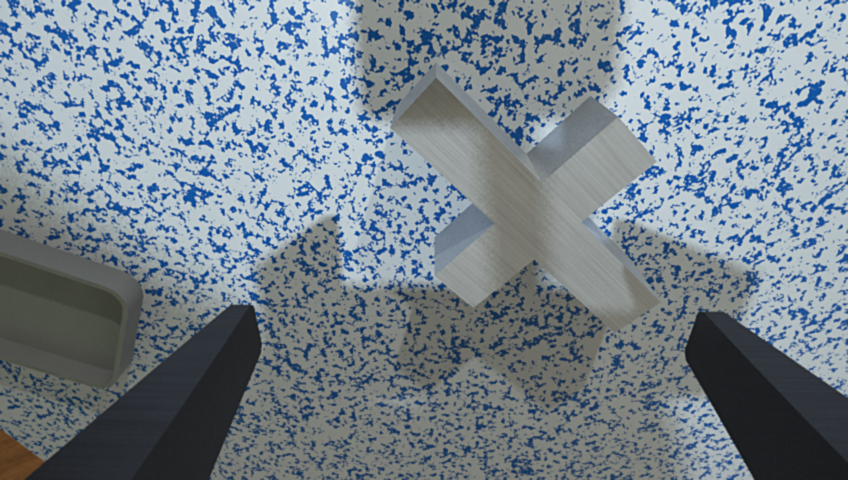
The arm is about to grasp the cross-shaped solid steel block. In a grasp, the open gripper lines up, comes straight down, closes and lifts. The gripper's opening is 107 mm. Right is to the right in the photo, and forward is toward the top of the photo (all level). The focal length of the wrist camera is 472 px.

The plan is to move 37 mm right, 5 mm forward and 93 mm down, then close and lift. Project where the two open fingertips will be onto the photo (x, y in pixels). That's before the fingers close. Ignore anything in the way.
[417, 172] and [677, 175]

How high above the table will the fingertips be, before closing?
14 mm

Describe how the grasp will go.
It's held firmly, and lifts cleanly.
